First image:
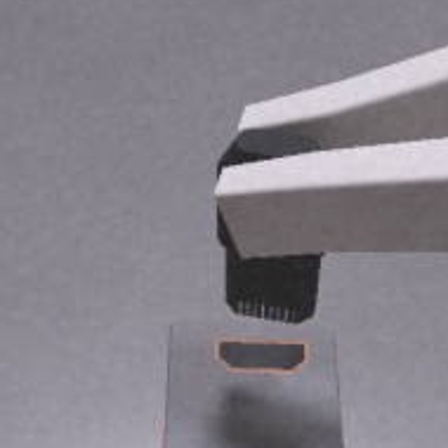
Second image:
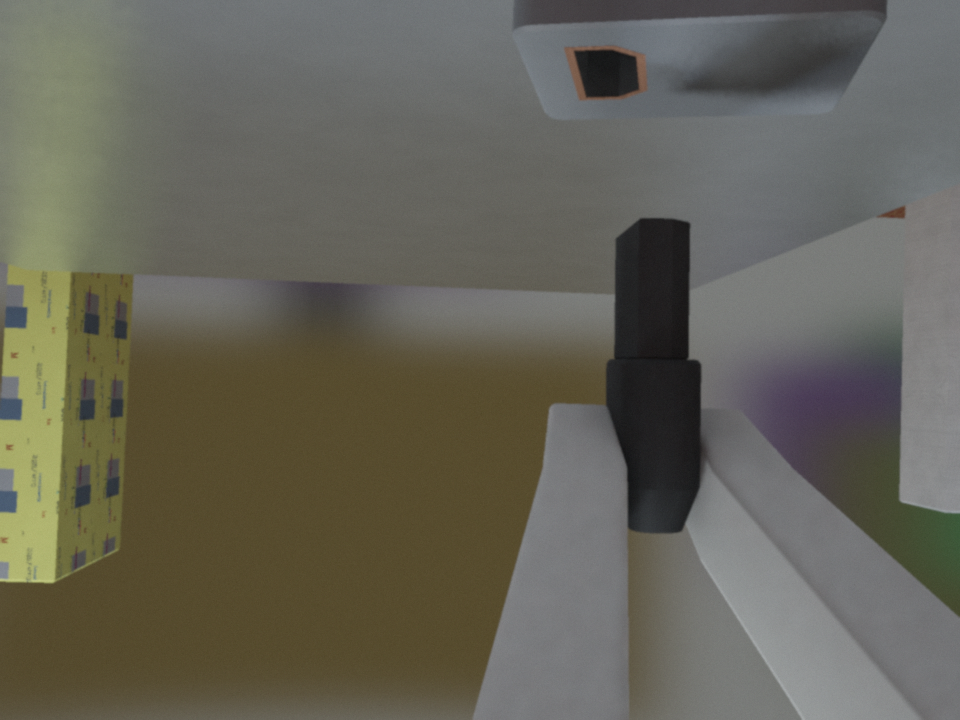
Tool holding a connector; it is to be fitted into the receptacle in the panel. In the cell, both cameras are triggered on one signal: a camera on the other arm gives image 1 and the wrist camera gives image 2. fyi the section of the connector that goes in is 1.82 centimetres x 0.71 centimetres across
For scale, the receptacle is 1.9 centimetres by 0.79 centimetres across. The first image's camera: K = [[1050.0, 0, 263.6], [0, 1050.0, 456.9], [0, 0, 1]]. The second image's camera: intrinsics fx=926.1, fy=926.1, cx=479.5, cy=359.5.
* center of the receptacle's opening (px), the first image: [262, 356]
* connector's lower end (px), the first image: [269, 307]
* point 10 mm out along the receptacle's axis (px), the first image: [265, 324]
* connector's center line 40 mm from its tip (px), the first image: [277, 143]
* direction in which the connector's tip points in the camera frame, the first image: [-0.03, 0.60, 0.80]
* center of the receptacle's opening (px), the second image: [608, 74]
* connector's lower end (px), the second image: [652, 228]
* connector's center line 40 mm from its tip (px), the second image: [649, 523]
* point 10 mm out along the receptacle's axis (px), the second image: [606, 146]
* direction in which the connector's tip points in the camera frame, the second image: [0.01, -1.00, 0.00]
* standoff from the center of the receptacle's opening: 21.4 mm
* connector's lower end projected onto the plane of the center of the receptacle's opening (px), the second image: [657, 72]
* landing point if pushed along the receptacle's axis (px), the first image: [263, 378]
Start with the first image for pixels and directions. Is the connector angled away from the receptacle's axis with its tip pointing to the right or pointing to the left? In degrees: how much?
right, 2 degrees
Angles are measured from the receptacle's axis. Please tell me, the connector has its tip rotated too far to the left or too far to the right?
Too far to the right.
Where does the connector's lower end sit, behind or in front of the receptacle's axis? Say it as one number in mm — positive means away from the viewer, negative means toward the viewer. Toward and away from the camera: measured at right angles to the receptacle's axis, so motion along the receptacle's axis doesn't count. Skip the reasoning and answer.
-6.5
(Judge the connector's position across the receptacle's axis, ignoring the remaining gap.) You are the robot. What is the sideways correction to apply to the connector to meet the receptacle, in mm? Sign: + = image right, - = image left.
-0.7 mm
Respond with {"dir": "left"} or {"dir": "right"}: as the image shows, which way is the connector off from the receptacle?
{"dir": "right"}
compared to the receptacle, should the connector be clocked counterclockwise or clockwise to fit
counterclockwise
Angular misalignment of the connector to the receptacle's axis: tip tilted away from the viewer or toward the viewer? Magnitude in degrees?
away, 1 degree
